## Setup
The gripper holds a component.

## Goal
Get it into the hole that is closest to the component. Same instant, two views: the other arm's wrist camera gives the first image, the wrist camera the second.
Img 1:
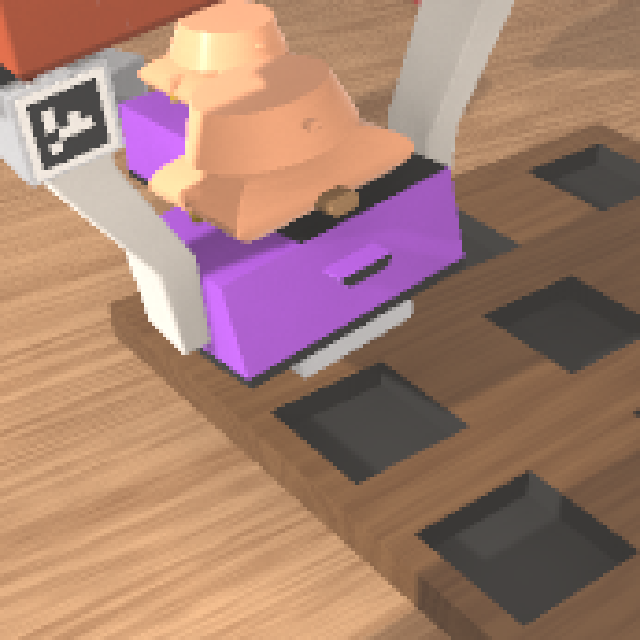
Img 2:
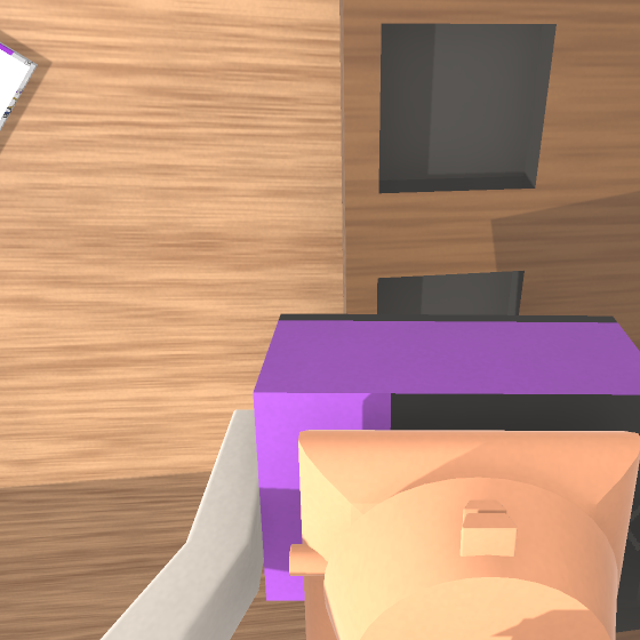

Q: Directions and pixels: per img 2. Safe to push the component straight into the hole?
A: No. Swing the component's rear end 5 deg right and 9 deg farther from the camera, pivoting on its tip. Shift the component 5.0 mm right and 9.8 mm farther from the camera. Then slide it straight in.
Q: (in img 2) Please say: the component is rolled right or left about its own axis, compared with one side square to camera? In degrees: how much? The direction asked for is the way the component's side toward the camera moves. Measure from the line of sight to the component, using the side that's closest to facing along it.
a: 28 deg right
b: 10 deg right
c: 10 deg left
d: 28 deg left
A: b
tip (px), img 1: (320, 324)
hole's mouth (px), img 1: (369, 418)
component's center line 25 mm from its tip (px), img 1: (296, 227)
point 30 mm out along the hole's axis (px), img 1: (368, 313)
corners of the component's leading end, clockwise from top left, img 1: (233, 332), (333, 277), (409, 317), (305, 378)
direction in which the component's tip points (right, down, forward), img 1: [0.15, 0.77, 0.62]
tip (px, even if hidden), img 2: (439, 384)
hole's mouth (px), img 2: (447, 336)
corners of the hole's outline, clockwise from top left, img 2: (377, 278), (524, 270), (509, 388), (375, 398)
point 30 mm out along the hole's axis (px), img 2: (481, 425)
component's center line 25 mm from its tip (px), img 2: (452, 471)
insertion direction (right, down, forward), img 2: [-0.14, -0.43, 0.89]
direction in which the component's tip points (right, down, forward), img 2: [-0.01, -0.32, 0.95]
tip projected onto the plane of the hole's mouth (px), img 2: (416, 311)
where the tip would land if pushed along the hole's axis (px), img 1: (323, 415)
